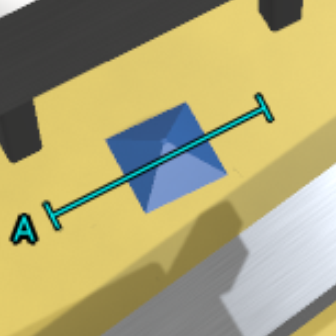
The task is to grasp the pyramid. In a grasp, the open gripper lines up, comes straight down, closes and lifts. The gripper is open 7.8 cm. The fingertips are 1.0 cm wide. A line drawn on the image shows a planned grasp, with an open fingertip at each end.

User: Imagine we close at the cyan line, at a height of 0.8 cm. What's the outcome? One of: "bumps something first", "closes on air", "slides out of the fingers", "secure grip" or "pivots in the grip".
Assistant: slides out of the fingers
